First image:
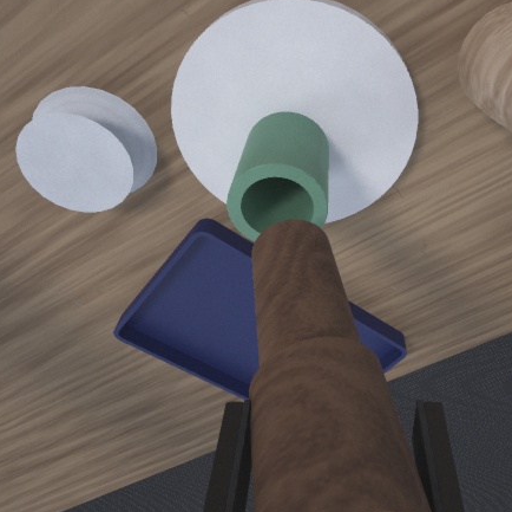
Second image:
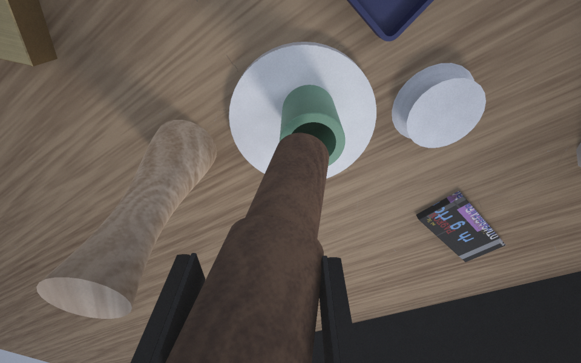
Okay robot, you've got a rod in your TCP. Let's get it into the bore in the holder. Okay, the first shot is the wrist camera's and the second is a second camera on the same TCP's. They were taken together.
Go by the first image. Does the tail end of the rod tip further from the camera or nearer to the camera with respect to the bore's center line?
nearer
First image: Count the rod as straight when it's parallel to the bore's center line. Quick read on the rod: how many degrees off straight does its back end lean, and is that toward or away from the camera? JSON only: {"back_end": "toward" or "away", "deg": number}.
{"back_end": "toward", "deg": 5}
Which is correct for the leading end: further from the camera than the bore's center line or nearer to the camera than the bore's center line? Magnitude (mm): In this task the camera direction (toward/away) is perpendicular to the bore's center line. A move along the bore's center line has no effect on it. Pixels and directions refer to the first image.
3.1 mm further
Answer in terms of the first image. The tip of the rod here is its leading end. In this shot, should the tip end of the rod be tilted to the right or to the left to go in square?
It should be tilted to the right.
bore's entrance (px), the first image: (277, 208)
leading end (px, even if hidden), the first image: (290, 249)
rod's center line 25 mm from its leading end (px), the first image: (301, 303)
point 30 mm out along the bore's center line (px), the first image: (267, 267)
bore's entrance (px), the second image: (312, 144)
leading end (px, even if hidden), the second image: (302, 154)
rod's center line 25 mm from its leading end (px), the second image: (292, 190)
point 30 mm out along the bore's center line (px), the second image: (316, 178)
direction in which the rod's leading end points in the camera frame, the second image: [0.20, -0.64, 0.74]
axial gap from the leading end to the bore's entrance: 16.7 mm
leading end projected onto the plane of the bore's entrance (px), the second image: (301, 137)
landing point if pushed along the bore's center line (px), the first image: (294, 218)
